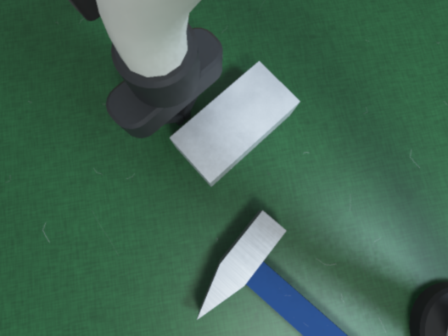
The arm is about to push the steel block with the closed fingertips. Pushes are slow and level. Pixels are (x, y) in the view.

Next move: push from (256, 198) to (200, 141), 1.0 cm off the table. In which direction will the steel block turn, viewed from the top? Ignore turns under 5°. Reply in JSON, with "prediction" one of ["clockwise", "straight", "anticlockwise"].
{"prediction": "clockwise"}
